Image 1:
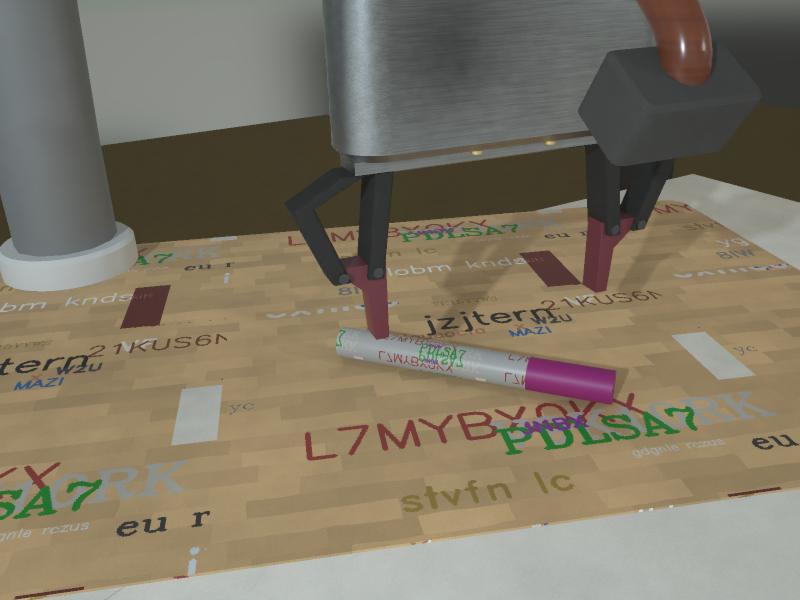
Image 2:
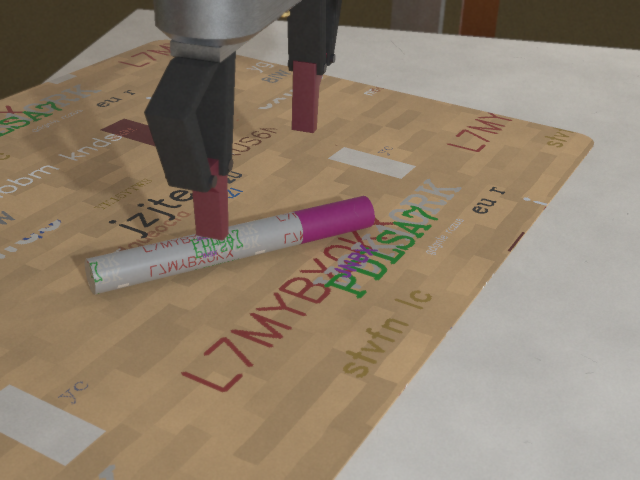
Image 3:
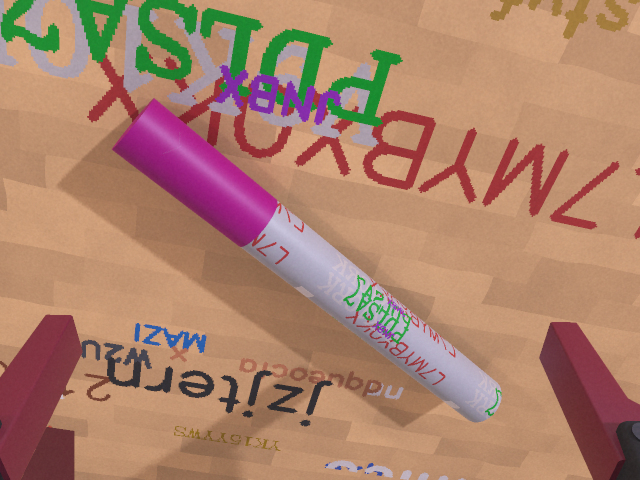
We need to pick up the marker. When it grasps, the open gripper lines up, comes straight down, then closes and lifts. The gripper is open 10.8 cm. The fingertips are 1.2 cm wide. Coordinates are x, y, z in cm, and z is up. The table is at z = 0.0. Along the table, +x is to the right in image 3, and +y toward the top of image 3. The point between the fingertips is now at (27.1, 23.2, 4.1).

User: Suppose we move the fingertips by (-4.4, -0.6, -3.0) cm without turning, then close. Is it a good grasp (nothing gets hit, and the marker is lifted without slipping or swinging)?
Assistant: No.
